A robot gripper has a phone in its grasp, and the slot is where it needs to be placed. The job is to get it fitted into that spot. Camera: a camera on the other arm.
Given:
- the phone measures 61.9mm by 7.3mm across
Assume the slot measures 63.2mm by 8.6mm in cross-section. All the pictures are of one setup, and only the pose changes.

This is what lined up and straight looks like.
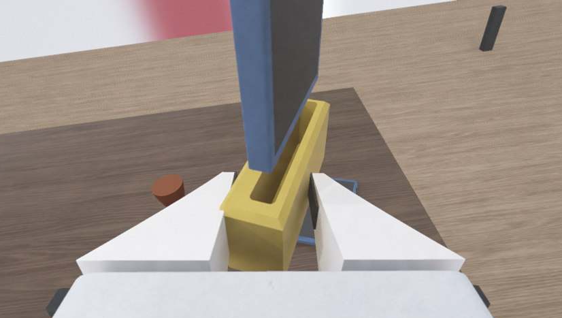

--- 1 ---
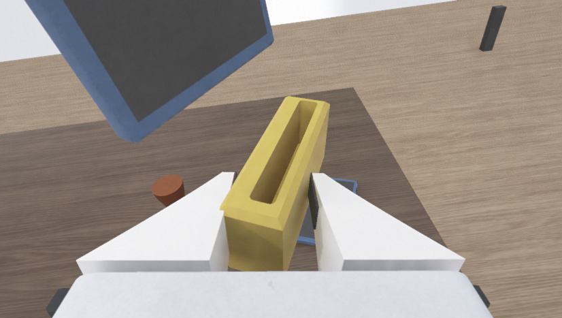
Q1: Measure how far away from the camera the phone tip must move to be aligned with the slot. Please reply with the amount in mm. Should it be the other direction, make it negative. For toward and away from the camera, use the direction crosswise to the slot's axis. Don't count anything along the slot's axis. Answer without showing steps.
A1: 3

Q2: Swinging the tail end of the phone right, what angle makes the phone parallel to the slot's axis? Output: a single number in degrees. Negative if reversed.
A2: 11

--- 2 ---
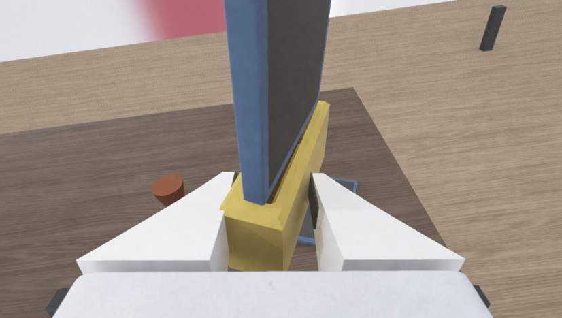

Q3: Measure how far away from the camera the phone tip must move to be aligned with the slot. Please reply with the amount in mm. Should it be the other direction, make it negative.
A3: 3

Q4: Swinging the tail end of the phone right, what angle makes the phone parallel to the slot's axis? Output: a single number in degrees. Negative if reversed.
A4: -2
